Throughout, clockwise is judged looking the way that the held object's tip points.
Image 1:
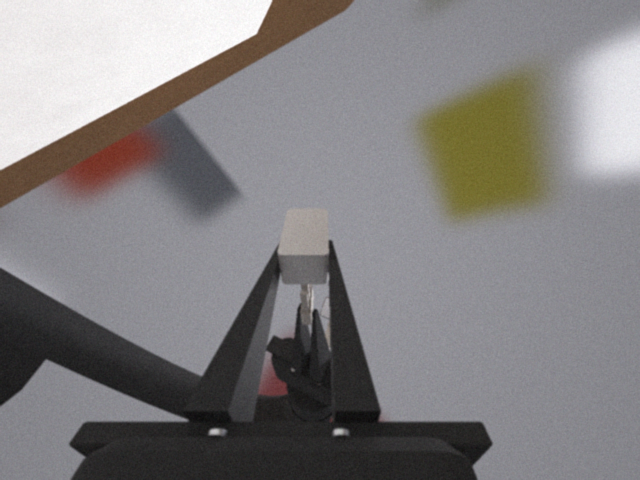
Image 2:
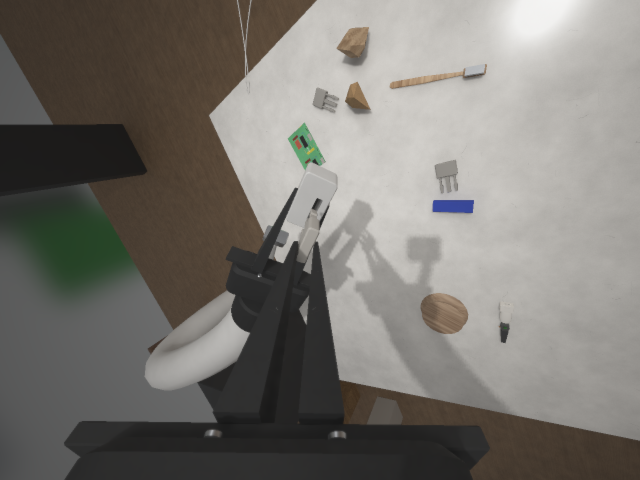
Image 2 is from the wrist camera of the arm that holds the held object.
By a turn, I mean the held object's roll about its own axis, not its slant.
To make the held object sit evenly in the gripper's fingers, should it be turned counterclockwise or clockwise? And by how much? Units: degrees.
23° counterclockwise
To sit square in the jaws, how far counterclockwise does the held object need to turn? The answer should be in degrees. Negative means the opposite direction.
23
